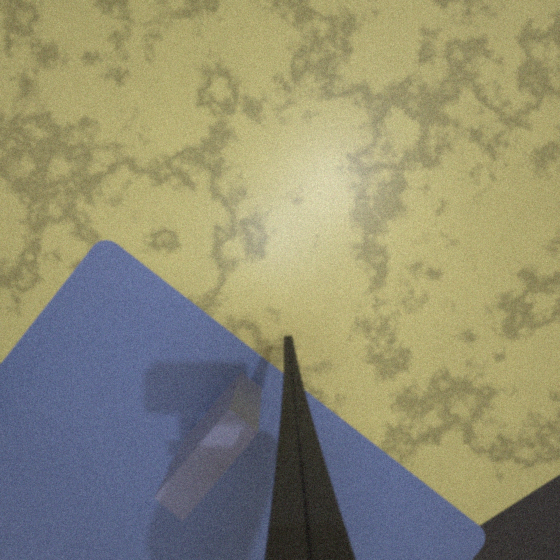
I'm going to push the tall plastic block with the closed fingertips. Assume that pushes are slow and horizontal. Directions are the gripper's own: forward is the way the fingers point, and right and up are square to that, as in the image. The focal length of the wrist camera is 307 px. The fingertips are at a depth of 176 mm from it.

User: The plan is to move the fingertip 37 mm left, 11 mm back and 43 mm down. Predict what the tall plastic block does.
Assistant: It slides, and turns counterclockwise by about 5° (seen from above).

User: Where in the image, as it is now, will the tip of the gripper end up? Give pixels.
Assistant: [220, 414]
